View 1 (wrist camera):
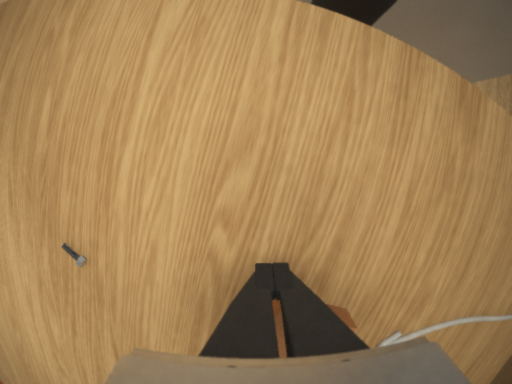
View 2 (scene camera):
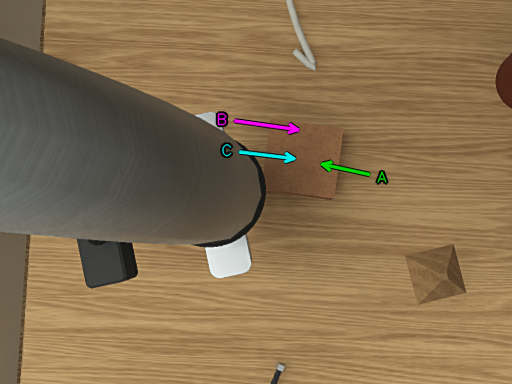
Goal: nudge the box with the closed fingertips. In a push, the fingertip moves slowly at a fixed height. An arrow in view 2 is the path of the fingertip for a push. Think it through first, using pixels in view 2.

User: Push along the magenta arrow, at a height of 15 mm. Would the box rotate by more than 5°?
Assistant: Center of mass: [301, 159]
Path: [235, 120] to [297, 129]
Looking along the push, its line passes 27 mm left of the center of mass.
Pushing on the left turns it clockwise.
Answer: Yes.
